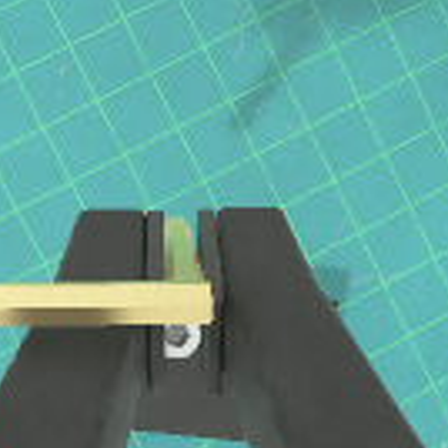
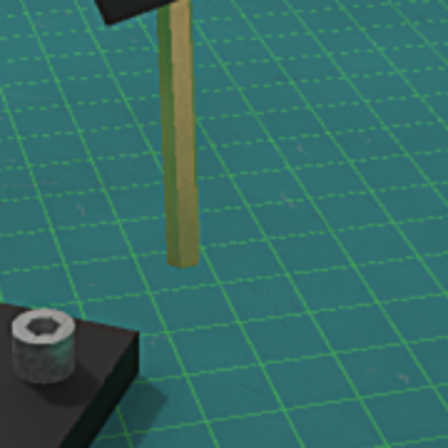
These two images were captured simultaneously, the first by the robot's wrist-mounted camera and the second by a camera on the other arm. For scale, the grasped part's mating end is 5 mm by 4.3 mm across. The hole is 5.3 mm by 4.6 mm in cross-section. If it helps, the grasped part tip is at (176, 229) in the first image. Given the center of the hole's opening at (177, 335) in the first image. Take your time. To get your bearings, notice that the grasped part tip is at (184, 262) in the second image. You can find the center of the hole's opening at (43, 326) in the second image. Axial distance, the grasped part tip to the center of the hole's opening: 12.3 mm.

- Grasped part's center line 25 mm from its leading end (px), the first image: (178, 246)
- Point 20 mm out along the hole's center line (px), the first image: (196, 348)
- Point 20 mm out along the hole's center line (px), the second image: (38, 206)
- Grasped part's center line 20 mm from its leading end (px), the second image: (178, 126)
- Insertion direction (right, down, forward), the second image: [-0.03, 0.86, 0.51]
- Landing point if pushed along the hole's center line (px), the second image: (183, 335)
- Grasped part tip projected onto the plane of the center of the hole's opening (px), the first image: (165, 228)
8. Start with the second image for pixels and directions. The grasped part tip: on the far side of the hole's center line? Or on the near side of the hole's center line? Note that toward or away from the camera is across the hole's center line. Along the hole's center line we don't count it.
Near side
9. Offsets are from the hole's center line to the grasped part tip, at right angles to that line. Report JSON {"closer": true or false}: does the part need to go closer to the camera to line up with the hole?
{"closer": false}
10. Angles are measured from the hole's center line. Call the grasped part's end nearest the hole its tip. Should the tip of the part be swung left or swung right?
It should be swung left.
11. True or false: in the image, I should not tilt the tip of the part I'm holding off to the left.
False
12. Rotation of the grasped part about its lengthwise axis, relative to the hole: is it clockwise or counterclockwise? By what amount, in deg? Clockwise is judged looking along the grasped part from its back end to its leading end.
Unclear from this view: somewhere between 5° counterclockwise and 35° counterclockwise. A closer look or another angle would help.
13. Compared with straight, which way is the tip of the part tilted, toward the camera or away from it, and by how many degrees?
Toward the camera, 10°
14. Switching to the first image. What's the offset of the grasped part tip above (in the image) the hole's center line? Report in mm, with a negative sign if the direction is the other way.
20.3
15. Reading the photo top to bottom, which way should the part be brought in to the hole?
Toward the bottom
